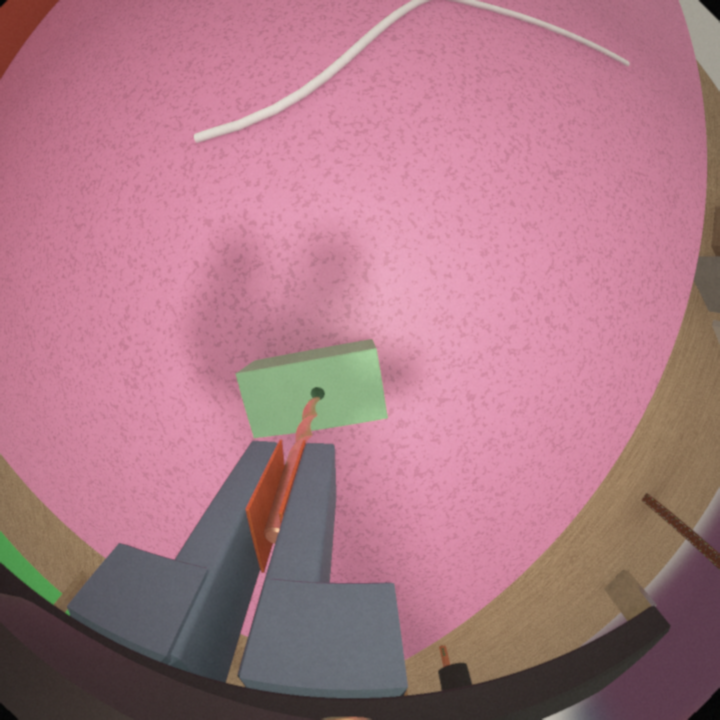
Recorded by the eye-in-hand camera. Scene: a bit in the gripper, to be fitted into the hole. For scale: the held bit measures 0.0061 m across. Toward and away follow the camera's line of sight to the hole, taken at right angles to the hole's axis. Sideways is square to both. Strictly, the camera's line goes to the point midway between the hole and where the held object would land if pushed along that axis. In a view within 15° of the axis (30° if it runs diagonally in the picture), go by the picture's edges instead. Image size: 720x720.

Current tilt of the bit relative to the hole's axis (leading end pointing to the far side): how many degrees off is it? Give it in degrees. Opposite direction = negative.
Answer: -6
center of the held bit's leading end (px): [313, 400]
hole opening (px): [317, 393]
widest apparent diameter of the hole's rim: 14 px
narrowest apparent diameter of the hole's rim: 13 px
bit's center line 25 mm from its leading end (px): [305, 430]
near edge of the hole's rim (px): [320, 387]
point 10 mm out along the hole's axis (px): [315, 400]
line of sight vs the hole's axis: 19°
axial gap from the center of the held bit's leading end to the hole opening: 10.2 mm
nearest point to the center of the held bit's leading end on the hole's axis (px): [315, 401]
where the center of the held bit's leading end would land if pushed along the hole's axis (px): [316, 393]
